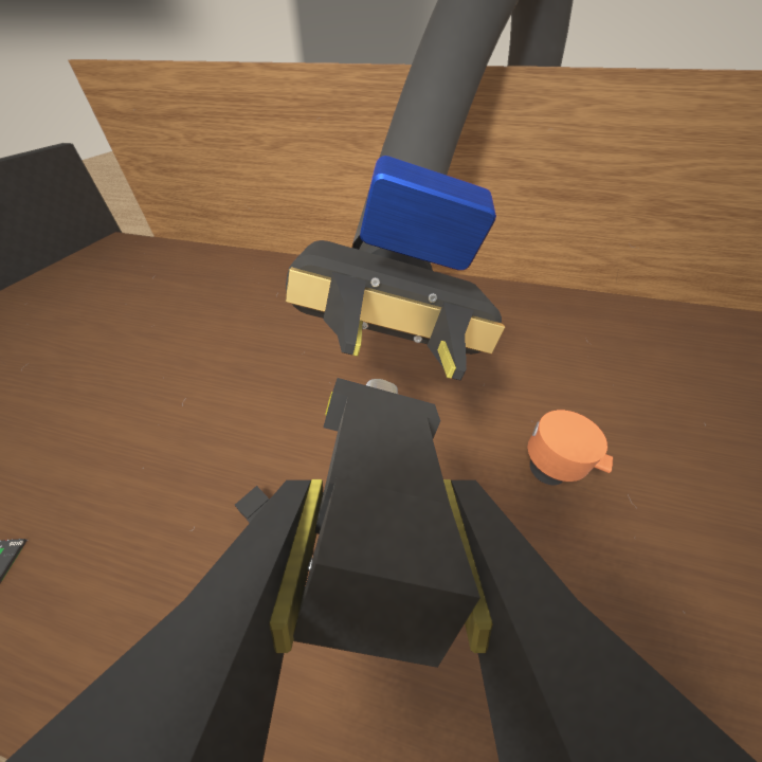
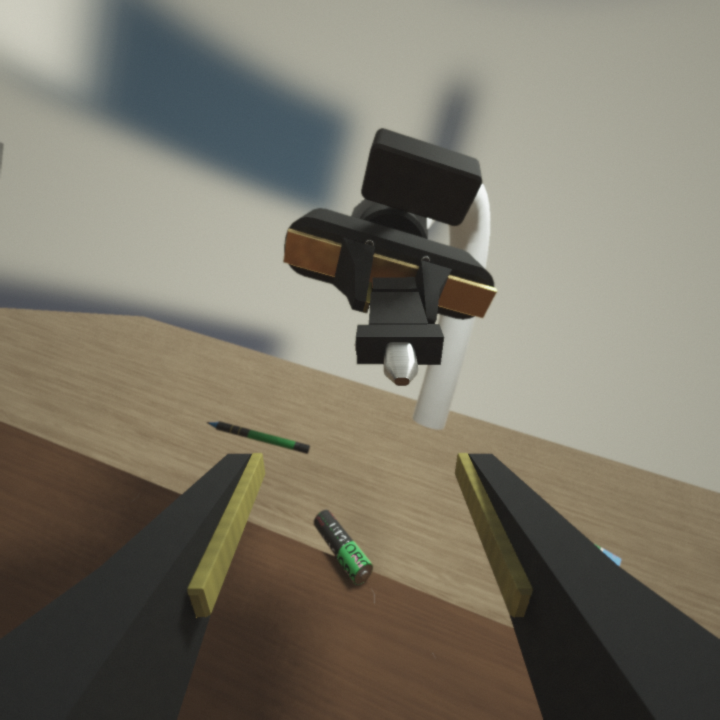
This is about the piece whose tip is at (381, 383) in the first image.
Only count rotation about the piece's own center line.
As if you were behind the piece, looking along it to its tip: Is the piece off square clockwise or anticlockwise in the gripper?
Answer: Clockwise

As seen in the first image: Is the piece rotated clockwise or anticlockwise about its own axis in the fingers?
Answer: Clockwise

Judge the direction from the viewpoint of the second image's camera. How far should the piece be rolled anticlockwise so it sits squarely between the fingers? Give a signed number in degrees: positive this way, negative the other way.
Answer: -17

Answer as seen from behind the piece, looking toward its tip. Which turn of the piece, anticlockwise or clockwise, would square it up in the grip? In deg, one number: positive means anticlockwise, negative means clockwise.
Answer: 17
